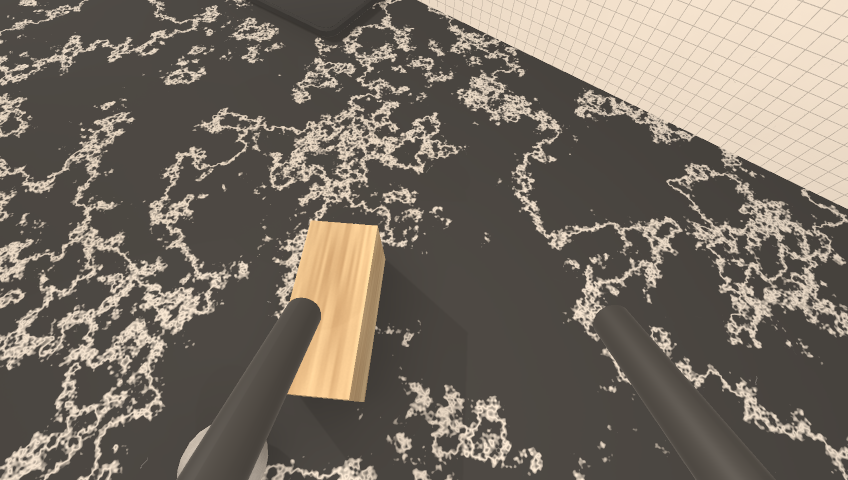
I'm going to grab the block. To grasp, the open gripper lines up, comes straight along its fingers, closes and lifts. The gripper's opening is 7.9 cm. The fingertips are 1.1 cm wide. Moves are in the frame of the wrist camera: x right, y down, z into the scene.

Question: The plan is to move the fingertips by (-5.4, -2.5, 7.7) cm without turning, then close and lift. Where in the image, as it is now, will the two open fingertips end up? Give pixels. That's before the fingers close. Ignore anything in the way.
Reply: (259, 231) and (414, 235)

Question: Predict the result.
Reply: It's held firmly, and lifts cleanly.

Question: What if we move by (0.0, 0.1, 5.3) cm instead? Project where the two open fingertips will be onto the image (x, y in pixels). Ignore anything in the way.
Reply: (356, 290) and (534, 294)

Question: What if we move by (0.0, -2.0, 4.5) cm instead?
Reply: (353, 242) and (541, 246)
